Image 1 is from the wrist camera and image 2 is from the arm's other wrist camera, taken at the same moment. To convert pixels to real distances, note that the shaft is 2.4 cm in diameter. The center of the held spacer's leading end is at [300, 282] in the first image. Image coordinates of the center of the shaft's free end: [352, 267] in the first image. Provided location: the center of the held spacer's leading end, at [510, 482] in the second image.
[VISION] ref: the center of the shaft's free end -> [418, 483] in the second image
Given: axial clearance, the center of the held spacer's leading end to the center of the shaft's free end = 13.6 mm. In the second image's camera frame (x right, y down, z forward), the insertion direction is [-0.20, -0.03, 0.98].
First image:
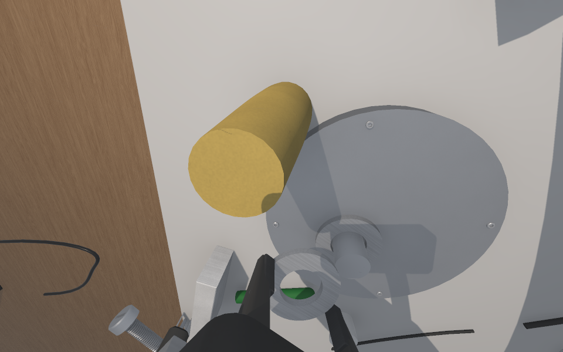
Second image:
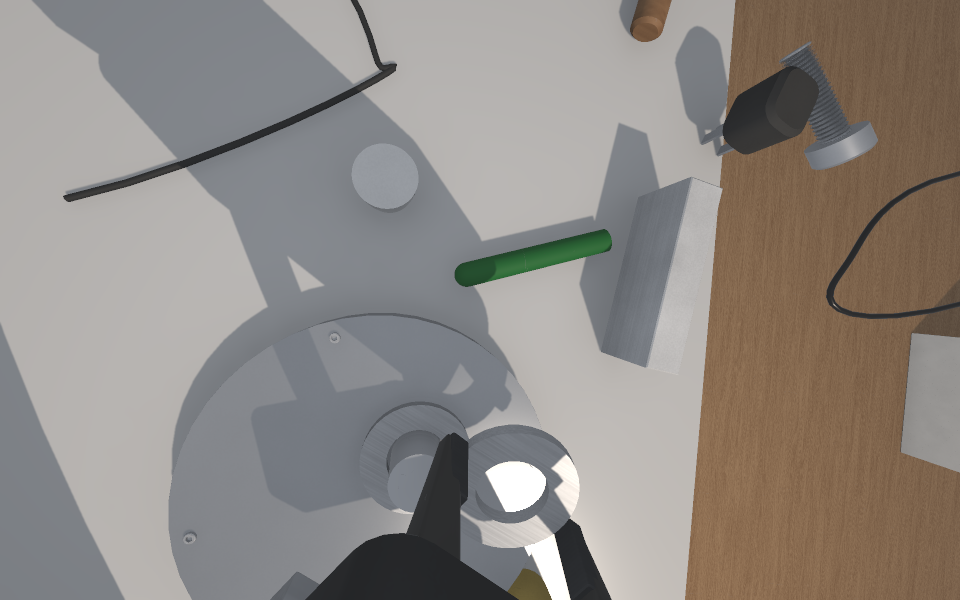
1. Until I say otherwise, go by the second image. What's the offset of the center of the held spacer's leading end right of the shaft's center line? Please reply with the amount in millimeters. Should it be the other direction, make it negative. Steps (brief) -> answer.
Leading end at [510, 482], shaft at [418, 483]
Gap along the axis ≈ 13.6 mm
Pushed straight on, it lands at [502, 465]
Its miss has a component of 86.2 px right
Scale that way ≈ 2.46 px/mm
Offset = 86.2 / 2.46 = 35.0 mm
Answer: 35.0
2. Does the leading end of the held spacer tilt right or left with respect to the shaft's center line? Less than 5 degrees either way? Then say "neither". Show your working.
Leading end at [510, 482]
10 mm back along its center line: [513, 502]
If it were straight, that would be at [518, 496]
The difference has a component of 5.6 px left
At about 2.77 px/mm, that's 5.6 / 2.77 = 2.0 mm
Its rear end leans asin(2.0 / 10) = 12° that way, so its leading end points right
Answer: Right
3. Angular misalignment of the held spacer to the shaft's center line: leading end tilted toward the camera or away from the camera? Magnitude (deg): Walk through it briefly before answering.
If it were straight, the held spacer would be seen about 32° from end-on
It's seen about 41° from end-on
Its rear end leans 41 - 32 = 9° away from the camera, so its leading end points toward the camera
Answer: Toward, 9 degrees
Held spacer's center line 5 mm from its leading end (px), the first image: [301, 287]
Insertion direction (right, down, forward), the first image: [0.12, -0.43, 0.90]
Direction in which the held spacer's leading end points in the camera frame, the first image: [-0.04, -0.24, 0.97]
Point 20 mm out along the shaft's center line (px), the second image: [419, 513]
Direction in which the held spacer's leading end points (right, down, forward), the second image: [-0.04, -0.24, 0.97]
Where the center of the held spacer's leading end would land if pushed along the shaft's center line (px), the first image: [301, 265]
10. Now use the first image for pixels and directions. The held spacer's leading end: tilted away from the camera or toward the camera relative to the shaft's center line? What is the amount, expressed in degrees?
Away, 11 degrees
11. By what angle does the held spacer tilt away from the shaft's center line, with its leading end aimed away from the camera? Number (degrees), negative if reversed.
11
